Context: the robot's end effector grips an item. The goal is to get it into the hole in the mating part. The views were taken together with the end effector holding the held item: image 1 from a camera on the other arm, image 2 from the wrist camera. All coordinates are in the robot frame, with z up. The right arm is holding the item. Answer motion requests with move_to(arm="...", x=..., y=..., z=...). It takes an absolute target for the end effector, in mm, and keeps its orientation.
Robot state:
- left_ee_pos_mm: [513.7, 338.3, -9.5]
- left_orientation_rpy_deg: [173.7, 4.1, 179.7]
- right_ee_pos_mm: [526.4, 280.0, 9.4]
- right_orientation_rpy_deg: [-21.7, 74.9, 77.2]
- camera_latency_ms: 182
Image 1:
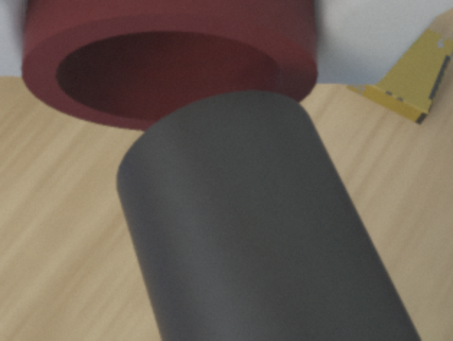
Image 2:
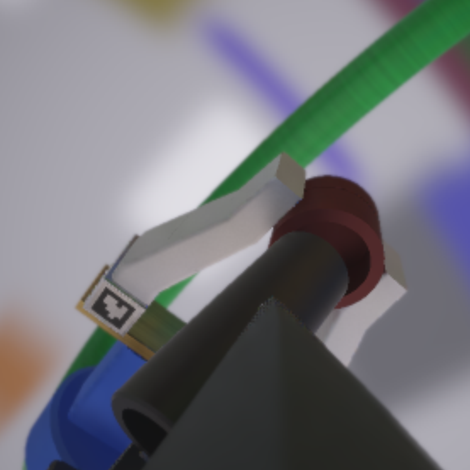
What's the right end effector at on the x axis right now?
526.4
